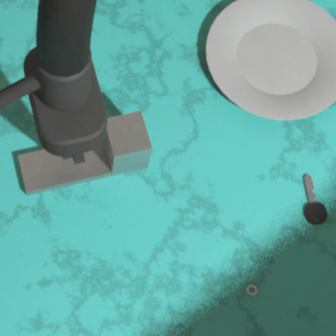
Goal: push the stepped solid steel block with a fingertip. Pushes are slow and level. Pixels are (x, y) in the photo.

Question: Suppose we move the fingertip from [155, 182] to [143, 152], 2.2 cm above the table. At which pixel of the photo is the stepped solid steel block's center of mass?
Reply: [107, 150]

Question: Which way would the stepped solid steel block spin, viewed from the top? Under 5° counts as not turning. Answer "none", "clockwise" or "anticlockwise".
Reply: anticlockwise
